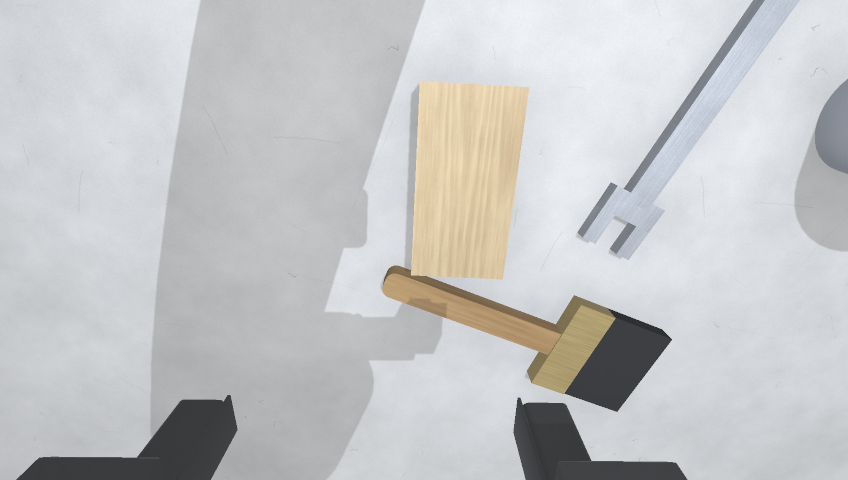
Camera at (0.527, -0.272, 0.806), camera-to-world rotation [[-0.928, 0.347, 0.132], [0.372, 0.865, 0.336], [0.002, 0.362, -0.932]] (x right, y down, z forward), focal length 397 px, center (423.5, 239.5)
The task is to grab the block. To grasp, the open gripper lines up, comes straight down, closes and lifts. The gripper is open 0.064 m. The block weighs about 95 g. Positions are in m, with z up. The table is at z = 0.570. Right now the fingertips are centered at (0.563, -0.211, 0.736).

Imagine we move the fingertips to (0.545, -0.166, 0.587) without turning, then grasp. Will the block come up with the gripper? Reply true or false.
true

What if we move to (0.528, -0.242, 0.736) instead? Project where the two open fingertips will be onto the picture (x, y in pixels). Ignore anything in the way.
(305, 241) and (641, 245)

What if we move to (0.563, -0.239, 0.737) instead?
(158, 315) and (475, 318)

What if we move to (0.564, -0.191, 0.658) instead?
(338, 305) and (487, 307)
